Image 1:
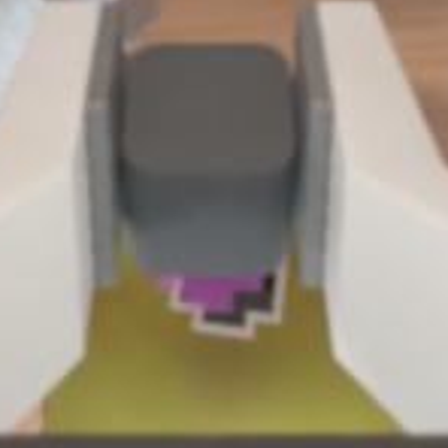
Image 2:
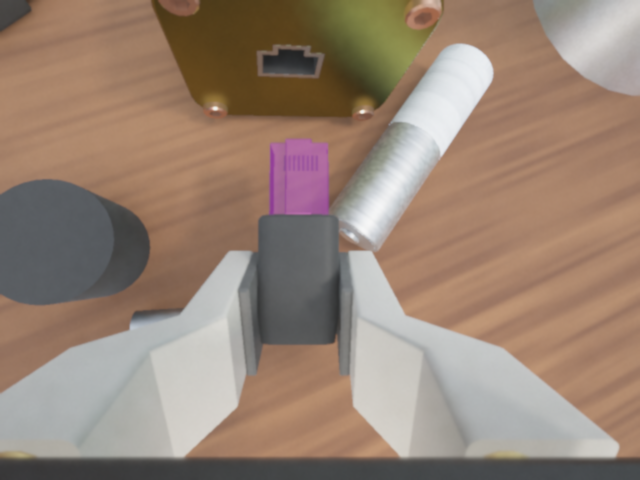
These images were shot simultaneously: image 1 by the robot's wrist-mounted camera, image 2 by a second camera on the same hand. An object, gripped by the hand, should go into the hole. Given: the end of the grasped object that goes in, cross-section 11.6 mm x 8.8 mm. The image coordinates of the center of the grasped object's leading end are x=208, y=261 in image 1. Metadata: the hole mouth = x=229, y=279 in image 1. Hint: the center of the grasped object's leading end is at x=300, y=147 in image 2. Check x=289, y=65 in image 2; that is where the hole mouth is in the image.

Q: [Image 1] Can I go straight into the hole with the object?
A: Not yet. Swing the object's tail end 3° left, pivoting on its tip. Twist it 8° clockwise, as seen from its tail end. Shift the object 2.2 mm right and 4.3 mm away from the camera. Then slide it straight in.
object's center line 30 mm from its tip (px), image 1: x=208, y=150
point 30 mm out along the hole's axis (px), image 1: x=220, y=191
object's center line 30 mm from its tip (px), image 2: x=299, y=292
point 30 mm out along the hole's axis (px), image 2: x=295, y=195
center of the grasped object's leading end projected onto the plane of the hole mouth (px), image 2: x=295, y=52
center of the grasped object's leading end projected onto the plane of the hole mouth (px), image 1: x=216, y=315
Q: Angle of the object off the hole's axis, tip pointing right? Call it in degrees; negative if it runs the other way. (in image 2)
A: 3
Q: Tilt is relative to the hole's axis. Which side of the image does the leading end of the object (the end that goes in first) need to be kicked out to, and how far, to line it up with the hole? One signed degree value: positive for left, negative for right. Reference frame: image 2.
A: 3°
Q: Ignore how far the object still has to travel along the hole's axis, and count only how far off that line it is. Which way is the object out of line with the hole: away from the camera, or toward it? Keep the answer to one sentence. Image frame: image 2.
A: It is out of line toward the camera.
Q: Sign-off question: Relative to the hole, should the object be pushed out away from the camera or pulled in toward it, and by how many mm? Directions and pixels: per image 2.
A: Out away from the camera, 4.6 mm
